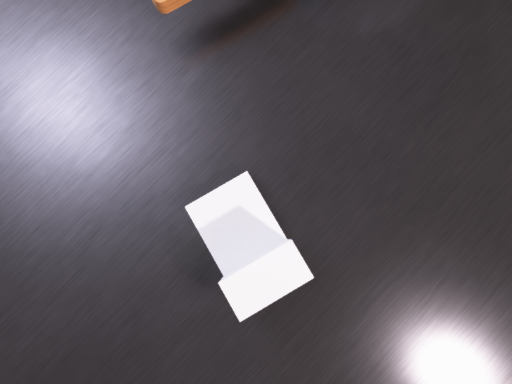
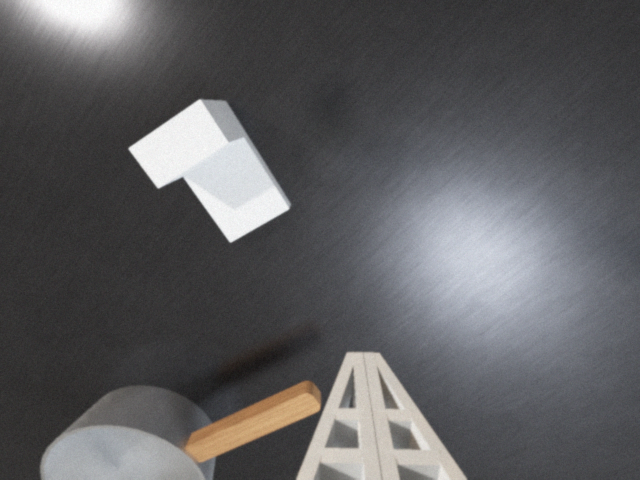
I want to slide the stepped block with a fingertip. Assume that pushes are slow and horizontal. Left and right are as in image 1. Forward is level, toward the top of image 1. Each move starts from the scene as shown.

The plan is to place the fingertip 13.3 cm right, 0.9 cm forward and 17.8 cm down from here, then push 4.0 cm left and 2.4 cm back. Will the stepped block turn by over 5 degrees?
Yes.

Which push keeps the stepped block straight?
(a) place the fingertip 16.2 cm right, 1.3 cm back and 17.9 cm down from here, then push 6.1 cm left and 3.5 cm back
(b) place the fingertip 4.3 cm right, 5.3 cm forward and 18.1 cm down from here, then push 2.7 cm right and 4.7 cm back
(b)

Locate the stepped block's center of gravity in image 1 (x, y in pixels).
(254, 256)

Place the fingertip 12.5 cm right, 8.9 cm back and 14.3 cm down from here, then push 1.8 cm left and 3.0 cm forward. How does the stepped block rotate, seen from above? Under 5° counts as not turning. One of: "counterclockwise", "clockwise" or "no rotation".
no rotation

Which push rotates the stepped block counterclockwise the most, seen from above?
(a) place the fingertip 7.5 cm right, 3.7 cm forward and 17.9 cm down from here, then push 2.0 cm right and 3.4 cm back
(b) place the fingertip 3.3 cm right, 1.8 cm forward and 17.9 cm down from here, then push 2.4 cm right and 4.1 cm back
(b)

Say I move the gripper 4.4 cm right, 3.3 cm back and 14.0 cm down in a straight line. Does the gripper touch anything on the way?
No.

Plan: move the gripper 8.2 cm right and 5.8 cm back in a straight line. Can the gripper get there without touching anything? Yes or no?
Yes

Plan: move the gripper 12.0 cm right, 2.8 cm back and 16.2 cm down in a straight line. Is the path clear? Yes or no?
No

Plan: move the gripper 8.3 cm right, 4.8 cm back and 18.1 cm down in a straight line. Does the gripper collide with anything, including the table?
Yes.

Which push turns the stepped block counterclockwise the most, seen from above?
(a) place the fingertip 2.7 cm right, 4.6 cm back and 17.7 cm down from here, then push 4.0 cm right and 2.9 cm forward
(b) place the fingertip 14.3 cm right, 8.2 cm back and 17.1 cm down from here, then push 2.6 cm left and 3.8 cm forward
(b)

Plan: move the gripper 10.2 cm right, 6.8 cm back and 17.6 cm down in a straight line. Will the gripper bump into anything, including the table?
Yes.
